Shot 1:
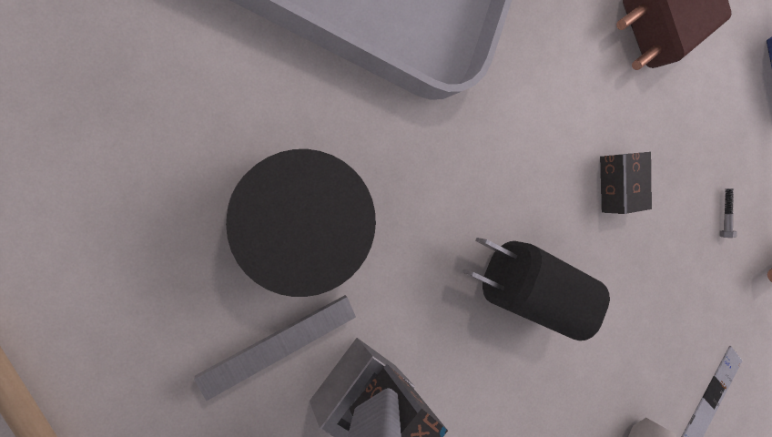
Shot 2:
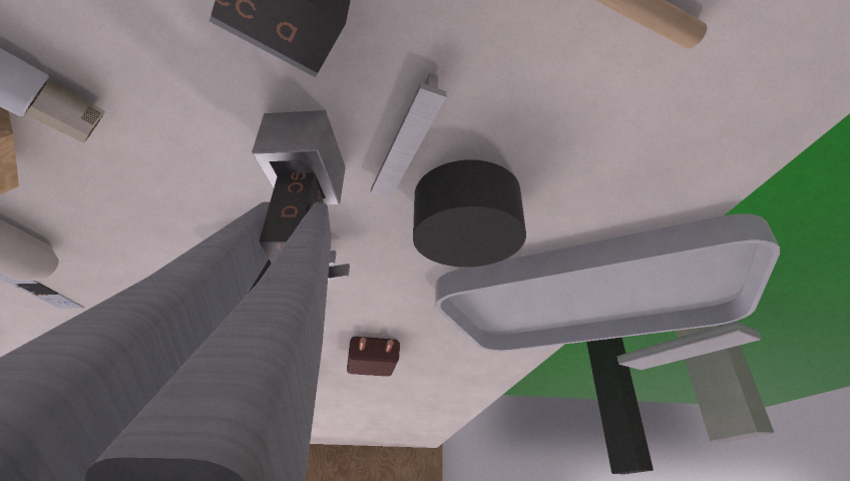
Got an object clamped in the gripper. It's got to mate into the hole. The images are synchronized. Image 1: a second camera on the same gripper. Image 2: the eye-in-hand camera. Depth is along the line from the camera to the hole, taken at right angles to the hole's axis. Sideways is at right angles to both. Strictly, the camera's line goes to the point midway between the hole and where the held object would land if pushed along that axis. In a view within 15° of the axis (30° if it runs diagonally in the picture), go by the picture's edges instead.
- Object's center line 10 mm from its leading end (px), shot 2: [297, 215]
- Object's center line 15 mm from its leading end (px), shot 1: [397, 422]
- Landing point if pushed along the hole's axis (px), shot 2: [303, 190]
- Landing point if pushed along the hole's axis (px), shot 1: [379, 394]
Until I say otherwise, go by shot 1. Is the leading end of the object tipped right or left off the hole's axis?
Right
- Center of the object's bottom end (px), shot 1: [379, 395]
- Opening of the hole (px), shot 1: [370, 407]
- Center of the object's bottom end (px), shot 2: [302, 191]
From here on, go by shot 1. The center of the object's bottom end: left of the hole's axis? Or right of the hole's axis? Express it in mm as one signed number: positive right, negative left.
+4.6
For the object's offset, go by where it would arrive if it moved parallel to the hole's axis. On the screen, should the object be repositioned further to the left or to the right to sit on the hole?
It should be repositioned further to the left.
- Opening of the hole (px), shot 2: [298, 181]
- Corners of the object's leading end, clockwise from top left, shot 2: [278, 172], [314, 172], [325, 208], [292, 208]
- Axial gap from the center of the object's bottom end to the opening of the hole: 0.5 mm
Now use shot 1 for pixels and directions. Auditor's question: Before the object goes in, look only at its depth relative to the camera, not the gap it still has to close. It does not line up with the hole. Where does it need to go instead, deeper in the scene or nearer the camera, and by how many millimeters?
Deeper in the scene, 1.3 mm
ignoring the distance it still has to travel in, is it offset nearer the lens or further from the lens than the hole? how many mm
nearer the lens, 1.3 mm
